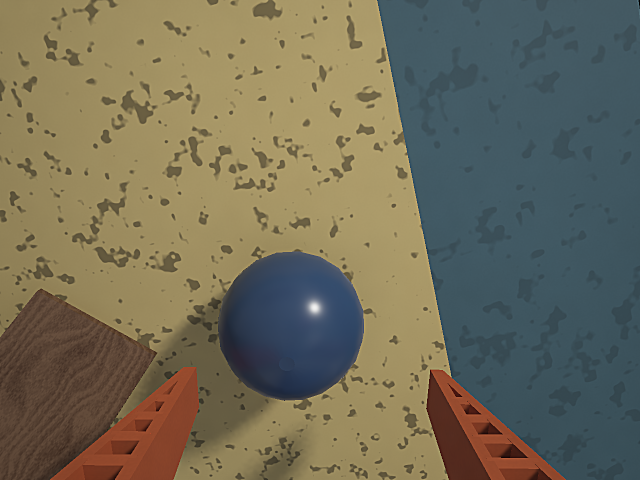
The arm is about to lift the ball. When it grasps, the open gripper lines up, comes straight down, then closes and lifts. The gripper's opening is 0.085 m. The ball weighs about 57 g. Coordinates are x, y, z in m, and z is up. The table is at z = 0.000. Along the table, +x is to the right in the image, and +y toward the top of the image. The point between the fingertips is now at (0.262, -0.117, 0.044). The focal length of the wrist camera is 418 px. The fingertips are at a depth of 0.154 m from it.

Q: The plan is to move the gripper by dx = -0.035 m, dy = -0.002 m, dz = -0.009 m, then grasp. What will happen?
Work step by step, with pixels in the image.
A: Open fingertips: (115, 377) and (333, 379)
Their height above the table: 0.035 m
Way in: a finger hits the ball at (335, 379).
Answer: A finger hits the ball on the way in.

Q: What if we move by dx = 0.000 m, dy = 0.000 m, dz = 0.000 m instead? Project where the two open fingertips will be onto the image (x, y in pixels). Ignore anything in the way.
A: (197, 387) and (428, 390)

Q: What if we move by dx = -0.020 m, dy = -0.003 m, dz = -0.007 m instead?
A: (151, 383) and (370, 385)

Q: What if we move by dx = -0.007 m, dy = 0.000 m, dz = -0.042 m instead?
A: (206, 331) and (389, 333)
